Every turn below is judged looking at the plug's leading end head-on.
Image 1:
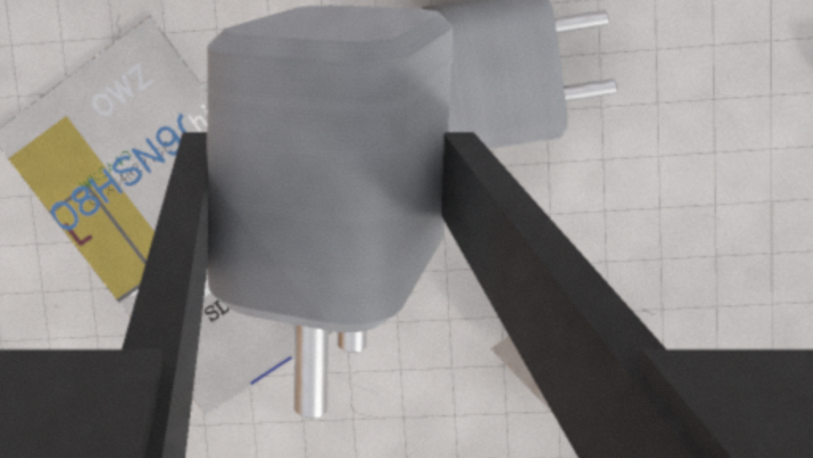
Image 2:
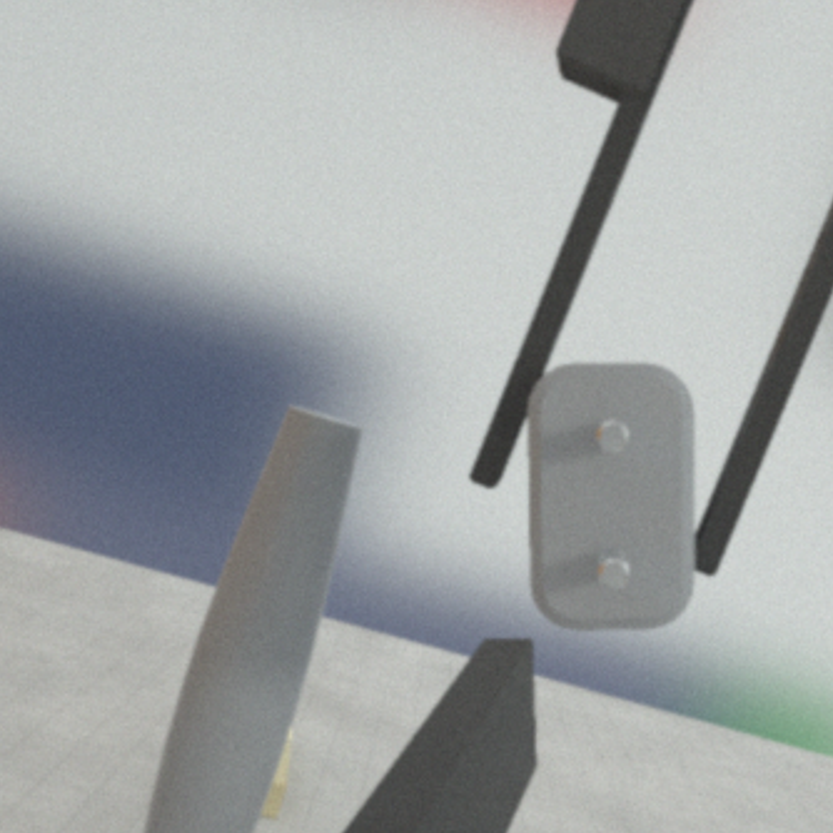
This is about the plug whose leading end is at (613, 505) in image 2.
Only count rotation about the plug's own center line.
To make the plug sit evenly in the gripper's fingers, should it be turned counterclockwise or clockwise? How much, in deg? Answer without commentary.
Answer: 22 degrees clockwise
